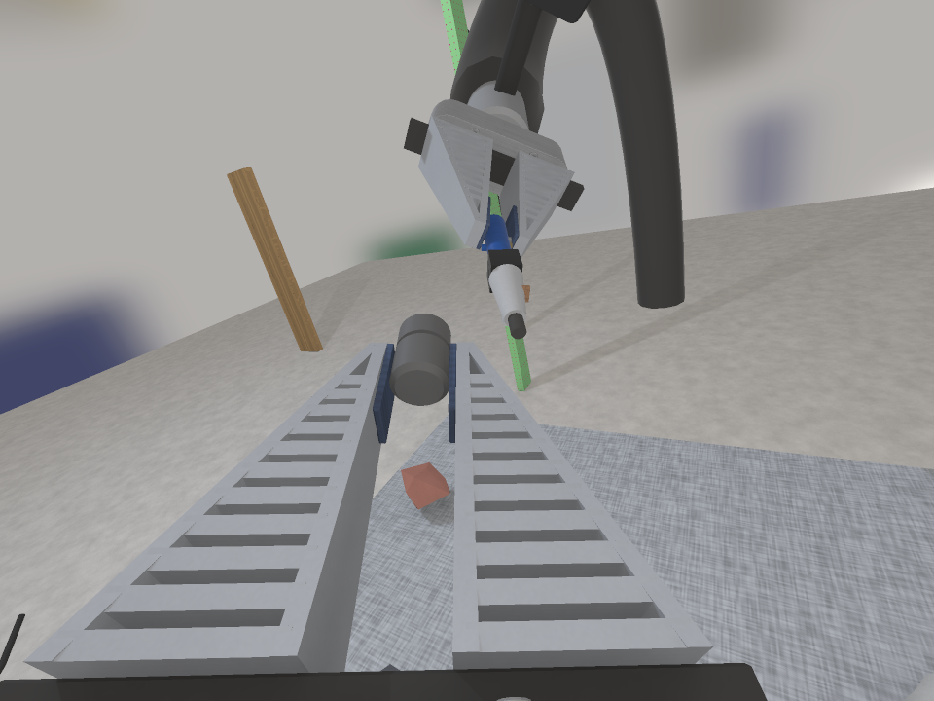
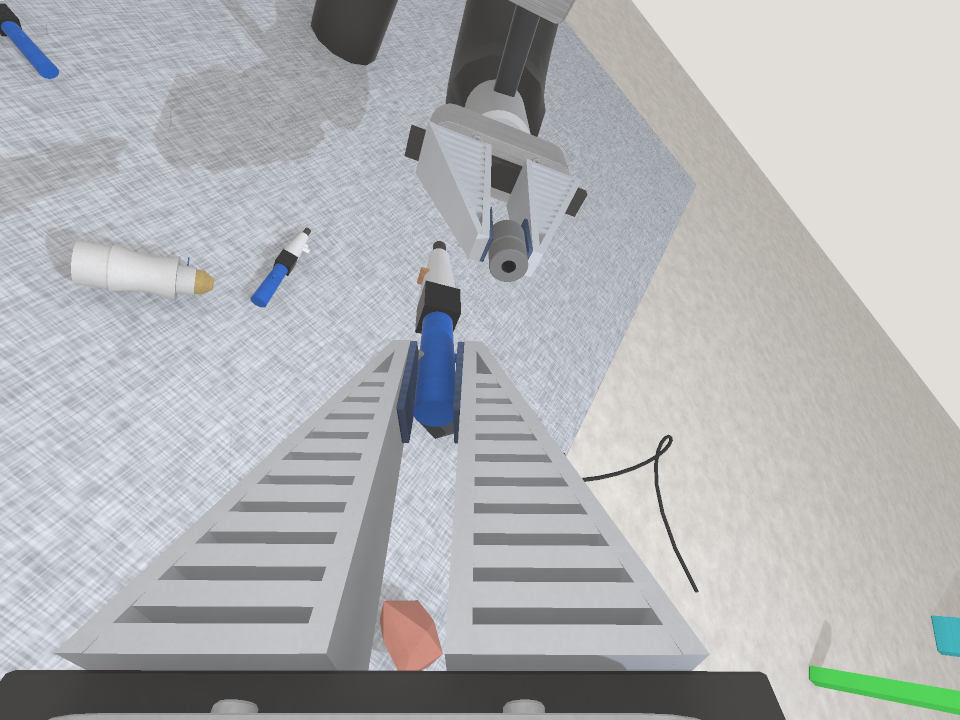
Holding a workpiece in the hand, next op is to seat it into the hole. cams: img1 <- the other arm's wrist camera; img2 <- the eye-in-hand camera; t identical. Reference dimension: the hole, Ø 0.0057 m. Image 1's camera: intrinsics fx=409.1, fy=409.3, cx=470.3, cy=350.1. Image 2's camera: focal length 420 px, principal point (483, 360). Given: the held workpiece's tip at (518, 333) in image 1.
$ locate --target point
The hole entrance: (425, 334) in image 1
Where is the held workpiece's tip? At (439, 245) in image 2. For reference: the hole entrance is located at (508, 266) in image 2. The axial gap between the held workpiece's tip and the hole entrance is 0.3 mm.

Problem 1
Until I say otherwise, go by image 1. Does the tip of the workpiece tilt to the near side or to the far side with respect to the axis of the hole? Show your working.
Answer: Tip at (518, 333)
50 mm back along its center line: (500, 256)
If it were straight, that would be at (504, 261)
The difference has a component of 4.9 px to the near side
At about 2.3 px/mm, that's 4.9 / 2.3 = 2.1 mm
Its back end leans asin(2.1 / 50) = 2° that way, so its tip points to the far side
Final answer: far side
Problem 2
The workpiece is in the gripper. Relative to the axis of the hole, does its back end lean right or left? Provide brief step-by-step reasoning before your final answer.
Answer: Tip at (518, 333)
50 mm back along its center line: (500, 256)
If it were straight, that would be at (504, 261)
The difference has a component of 4.3 px left
At about 2.49 px/mm, that's 4.3 / 2.49 = 1.7 mm
Its back end leans asin(1.7 / 50) = 2° that way, so its tip points right
Final answer: left
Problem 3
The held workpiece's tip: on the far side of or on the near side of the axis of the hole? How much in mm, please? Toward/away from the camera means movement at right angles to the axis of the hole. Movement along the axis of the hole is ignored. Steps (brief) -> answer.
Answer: Image 1: tip at (518, 333), hole at (425, 334)
Image 2: tip at (439, 245), hole at (508, 266)
Let g be the gap along the axis, d the offset away from image 1's camera, and s the offset to the right in image 1
s ≈ 28.7 mm
In image 1 it looks 3.6 mm out along the axis: 0.59 g - 0.79 d + 0.16 s = 3.6
In image 2 it looks -10.4 mm out along the axis: 0.58 g + 0.71 d - 0.4 s = -10.4
Solving: g = 0.2 mm, d = 1.4 mm
Final answer: far side, 1.4 mm
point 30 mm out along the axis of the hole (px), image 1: (430, 286)
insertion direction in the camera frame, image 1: [0.02, 0.62, -0.79]
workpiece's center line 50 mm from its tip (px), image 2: (437, 334)
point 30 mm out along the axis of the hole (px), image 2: (513, 317)
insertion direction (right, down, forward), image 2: [-0.01, -0.74, 0.67]
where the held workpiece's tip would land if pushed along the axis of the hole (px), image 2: (439, 245)
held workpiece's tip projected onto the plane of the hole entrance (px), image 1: (519, 334)
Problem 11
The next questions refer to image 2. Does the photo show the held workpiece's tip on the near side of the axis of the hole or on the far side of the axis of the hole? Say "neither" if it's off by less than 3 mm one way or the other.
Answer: near side
